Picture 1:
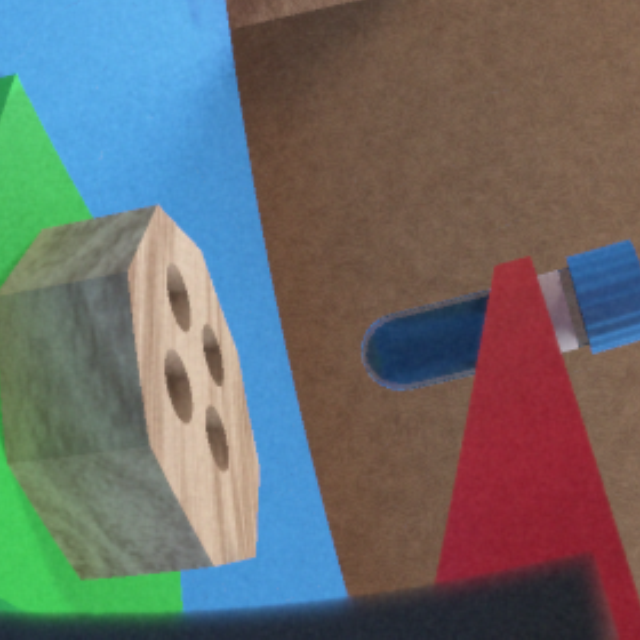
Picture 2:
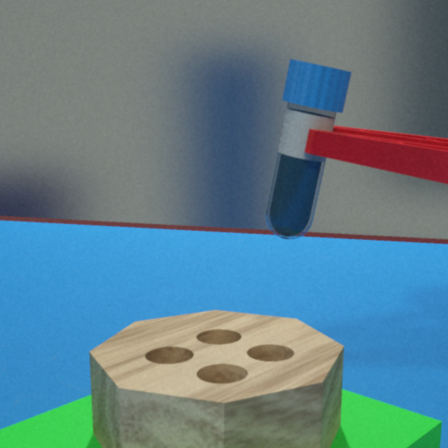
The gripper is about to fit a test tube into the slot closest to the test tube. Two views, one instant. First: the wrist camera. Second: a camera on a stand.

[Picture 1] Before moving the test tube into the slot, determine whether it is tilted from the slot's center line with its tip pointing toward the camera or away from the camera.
Away
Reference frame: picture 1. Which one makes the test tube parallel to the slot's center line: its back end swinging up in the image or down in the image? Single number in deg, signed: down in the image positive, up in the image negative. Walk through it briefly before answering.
Tip at (364, 359)
30 mm back along its center line: (524, 320)
If it were straight, that would be at (523, 320)
The difference has a component of 0.6 px down in the image
At about 5.45 px/mm, that's 0.6 / 5.45 = 0.1 mm
Its back end leans asin(0.1 / 30) = 0° that way
So: 0
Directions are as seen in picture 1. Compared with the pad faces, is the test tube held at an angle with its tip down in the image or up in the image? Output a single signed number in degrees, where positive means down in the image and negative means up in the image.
0
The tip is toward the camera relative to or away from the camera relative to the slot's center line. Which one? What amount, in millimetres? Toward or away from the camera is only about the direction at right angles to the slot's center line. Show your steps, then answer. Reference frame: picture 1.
Picture 1: tip at (364, 359), slot at (179, 386)
Picture 2: tip at (284, 238), slot at (270, 352)
Let g be the gap along the axis, d the offset away from picture 1's camera, and s the offset downward in picture 1
s ≈ 1.9 mm
In picture 1 it looks 33.8 mm out along the axis: 0.95 g + 0.3 d = 33.8
In picture 2 it looks 3.7 mm across the axis (right is positive): -1.0 d + 0.09 s = 3.7
Solving: g = 36.7 mm, d = -3.5 mm
So: Toward, 3.5 mm
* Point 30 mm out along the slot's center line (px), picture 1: (329, 357)
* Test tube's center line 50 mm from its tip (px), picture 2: (319, 71)
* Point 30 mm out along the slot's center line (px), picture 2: (272, 260)
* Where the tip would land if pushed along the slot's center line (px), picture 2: (282, 351)
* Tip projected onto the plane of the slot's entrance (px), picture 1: (175, 397)
